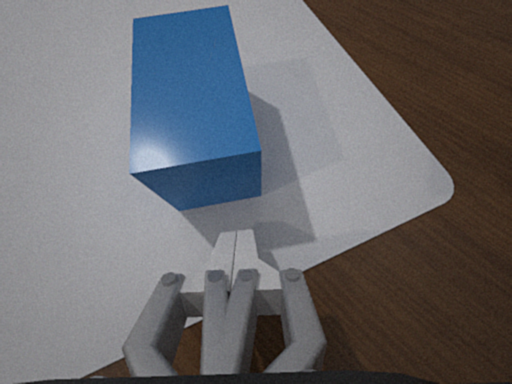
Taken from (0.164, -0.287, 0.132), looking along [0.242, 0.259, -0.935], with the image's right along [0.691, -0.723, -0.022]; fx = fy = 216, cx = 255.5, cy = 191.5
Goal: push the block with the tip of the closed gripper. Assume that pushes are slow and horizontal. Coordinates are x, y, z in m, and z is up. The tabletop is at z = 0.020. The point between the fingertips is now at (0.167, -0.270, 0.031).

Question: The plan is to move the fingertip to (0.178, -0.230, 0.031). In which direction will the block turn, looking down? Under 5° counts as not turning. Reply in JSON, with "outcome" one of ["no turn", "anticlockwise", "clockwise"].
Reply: {"outcome": "clockwise"}
